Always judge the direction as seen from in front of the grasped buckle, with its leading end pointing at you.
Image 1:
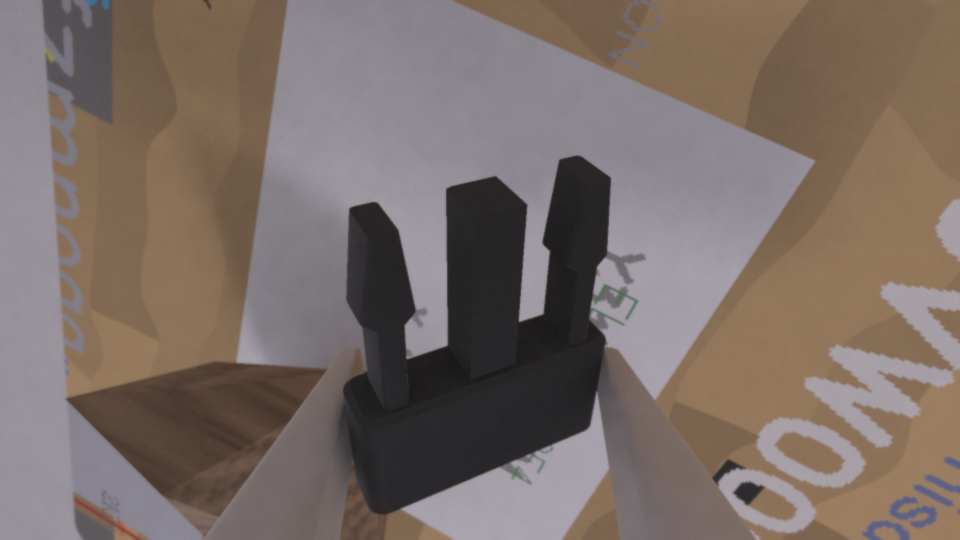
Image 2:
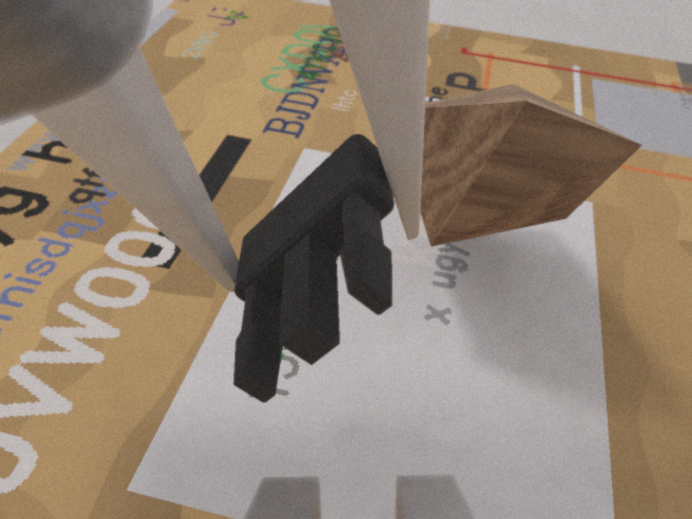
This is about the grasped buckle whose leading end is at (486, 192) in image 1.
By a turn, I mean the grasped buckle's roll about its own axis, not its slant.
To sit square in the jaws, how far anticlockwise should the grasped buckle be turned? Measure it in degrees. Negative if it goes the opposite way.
-27.3
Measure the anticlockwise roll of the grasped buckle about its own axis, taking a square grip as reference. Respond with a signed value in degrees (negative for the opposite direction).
27.3
